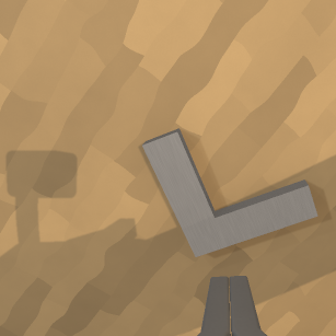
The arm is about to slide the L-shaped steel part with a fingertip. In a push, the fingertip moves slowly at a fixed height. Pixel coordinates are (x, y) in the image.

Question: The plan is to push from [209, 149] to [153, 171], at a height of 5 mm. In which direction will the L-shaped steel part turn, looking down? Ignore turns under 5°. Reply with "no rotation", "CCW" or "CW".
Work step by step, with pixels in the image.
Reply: In the image, it goes mostly left.
The center of mass is at [221, 203].
The push's line passes above the center of mass.
Pushing left, above the center of mass, turns it counterclockwise.
Answer: CCW
